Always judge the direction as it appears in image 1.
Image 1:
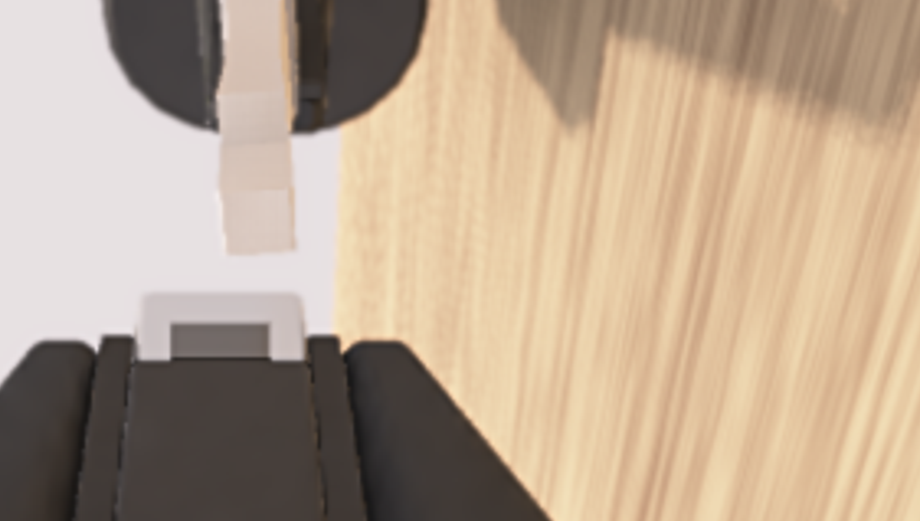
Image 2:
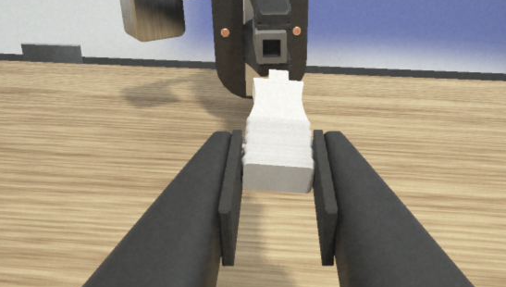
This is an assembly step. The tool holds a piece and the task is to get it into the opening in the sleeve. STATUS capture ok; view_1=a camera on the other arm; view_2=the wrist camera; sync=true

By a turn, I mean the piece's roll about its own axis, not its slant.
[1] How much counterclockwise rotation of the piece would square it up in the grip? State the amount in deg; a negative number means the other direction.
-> -5

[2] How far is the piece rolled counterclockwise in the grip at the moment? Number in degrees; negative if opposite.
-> 5
